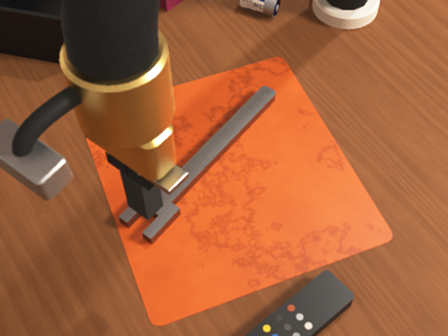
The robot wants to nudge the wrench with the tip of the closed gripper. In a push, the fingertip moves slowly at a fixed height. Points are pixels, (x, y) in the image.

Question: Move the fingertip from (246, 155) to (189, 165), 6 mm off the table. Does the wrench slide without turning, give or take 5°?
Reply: Yes
